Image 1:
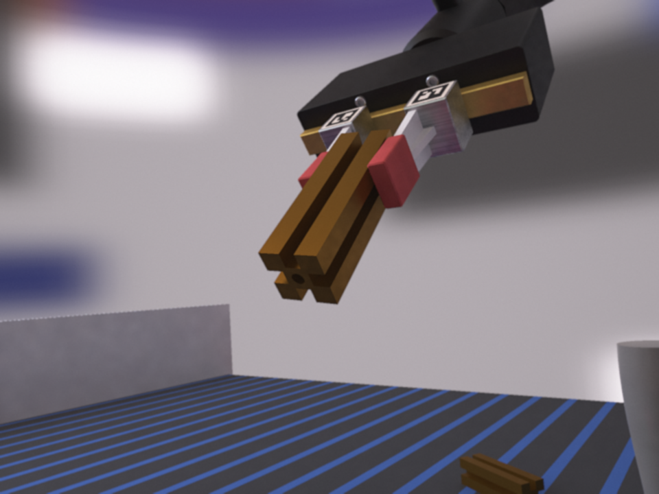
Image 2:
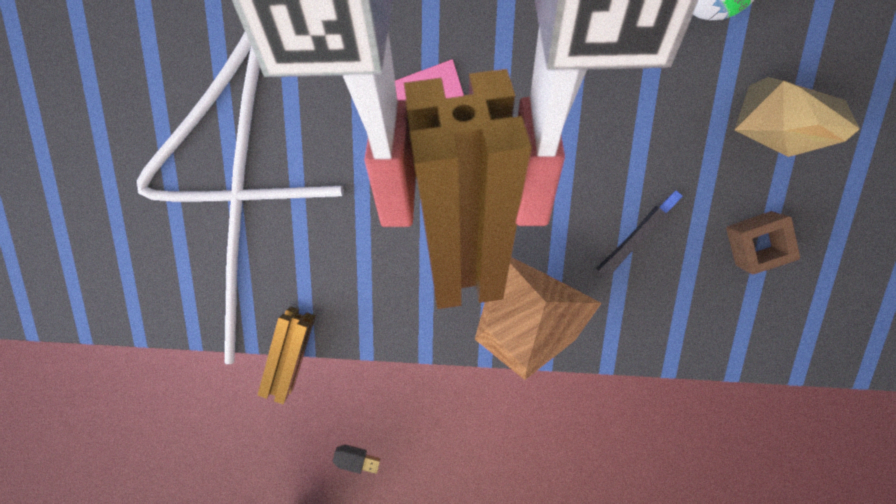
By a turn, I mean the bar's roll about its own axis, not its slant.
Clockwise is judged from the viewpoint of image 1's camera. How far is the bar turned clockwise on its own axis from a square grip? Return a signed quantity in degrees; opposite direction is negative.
9
